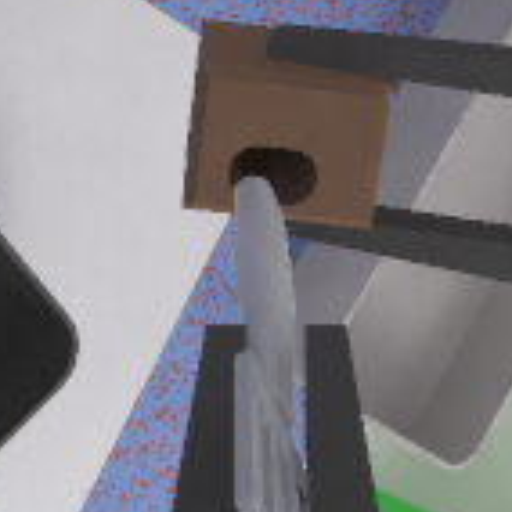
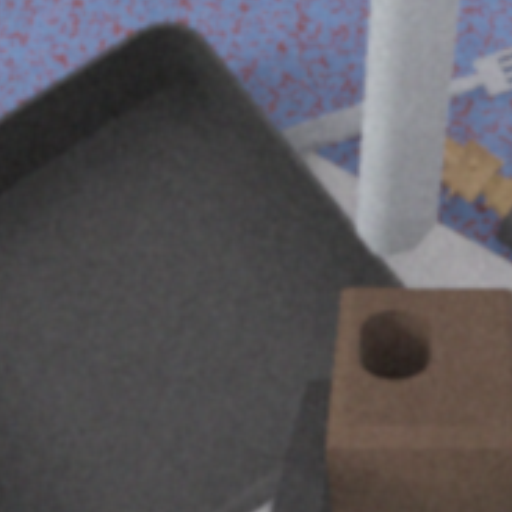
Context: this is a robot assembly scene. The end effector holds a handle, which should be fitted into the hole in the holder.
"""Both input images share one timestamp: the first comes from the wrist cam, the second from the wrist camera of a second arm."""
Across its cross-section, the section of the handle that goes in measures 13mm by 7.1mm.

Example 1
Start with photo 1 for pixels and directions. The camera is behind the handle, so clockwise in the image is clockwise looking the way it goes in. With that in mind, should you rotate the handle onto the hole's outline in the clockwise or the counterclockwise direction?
Rotate it in the counterclockwise direction.
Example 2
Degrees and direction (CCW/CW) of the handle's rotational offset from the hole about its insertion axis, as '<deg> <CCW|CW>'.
60 CW
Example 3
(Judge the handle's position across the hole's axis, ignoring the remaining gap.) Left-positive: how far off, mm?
3.2 mm
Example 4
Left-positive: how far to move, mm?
-3.2 mm
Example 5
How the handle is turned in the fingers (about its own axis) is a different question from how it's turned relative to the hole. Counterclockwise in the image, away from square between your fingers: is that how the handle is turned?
Yes
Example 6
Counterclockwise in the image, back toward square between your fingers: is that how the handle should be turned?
No
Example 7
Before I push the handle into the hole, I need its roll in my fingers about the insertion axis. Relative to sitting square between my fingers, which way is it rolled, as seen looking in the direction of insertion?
Counterclockwise
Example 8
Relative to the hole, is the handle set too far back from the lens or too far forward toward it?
Too far forward toward the lens, 0.9 mm.
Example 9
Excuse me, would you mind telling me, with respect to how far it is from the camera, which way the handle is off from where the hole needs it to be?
Too near the camera
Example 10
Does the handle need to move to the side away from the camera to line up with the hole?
Yes
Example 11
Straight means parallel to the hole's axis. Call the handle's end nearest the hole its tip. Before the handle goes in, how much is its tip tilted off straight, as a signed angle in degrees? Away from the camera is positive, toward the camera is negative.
+5°
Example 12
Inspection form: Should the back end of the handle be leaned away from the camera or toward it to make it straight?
The back end should be leaned 5° away from the camera.
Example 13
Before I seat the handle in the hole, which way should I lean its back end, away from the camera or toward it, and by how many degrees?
Away from the camera, by 5 degrees.
